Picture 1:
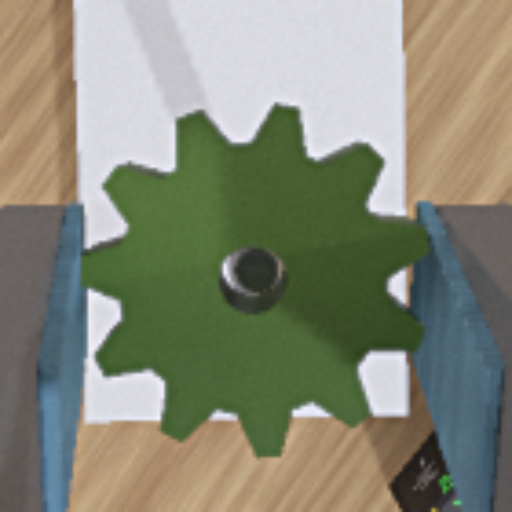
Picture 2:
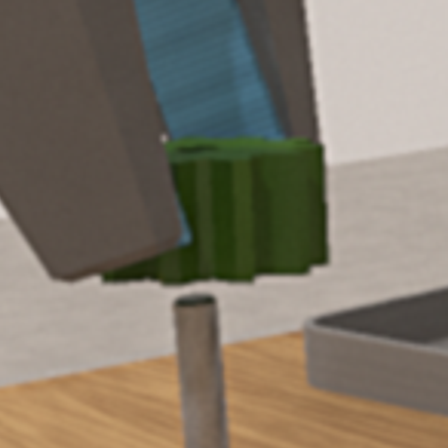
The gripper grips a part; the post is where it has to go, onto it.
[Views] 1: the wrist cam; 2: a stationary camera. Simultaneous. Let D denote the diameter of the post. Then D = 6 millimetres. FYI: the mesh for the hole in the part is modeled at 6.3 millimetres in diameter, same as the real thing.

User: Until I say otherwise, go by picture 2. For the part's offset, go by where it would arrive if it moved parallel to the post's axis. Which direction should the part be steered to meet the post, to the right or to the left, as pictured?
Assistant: It should be steered to the left.
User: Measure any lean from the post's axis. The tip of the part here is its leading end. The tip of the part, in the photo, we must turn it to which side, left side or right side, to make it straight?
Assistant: right
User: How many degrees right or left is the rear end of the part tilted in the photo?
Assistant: 3° right.
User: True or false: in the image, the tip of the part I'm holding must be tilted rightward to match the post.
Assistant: True
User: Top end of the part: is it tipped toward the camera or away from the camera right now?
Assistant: away
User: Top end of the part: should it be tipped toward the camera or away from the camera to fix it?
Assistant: toward
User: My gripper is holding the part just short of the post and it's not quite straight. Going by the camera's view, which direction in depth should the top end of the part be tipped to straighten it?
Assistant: Toward the camera
